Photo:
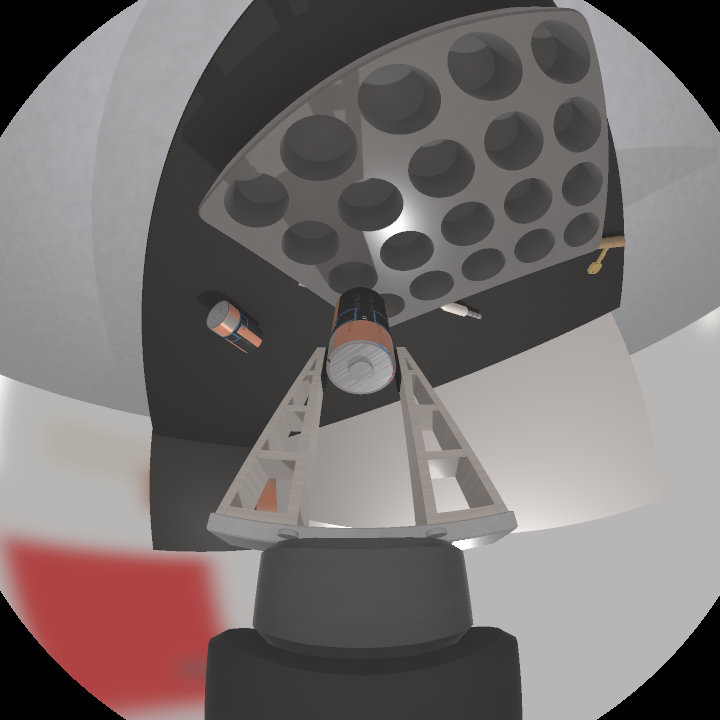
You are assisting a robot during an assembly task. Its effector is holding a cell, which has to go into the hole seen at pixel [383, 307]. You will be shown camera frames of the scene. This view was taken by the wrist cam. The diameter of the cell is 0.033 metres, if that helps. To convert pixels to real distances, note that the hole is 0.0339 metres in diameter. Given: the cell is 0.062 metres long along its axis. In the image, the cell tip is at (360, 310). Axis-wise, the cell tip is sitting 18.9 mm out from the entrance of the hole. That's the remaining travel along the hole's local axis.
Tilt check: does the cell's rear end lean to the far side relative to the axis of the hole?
no

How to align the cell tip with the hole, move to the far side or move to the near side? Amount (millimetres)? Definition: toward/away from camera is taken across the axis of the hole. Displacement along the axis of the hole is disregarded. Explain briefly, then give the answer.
Tip at (360, 310), hole at (383, 307)
Gap along the axis ≈ 18.9 mm
Pushed straight in, it lands at (358, 288)
Its miss has a component of 21.9 px to the near side
Scale that way ≈ 0.83 px/mm
Offset = 21.9 / 0.83 = 26.4 mm
So: far side, 26.4 mm

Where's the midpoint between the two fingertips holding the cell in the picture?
(361, 354)

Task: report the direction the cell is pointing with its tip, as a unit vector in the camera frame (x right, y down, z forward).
[0.00, -0.62, 0.78]

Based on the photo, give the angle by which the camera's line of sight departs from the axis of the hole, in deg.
54°

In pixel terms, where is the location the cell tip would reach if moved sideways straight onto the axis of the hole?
(387, 327)

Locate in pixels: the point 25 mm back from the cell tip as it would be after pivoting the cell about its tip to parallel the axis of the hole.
(364, 343)
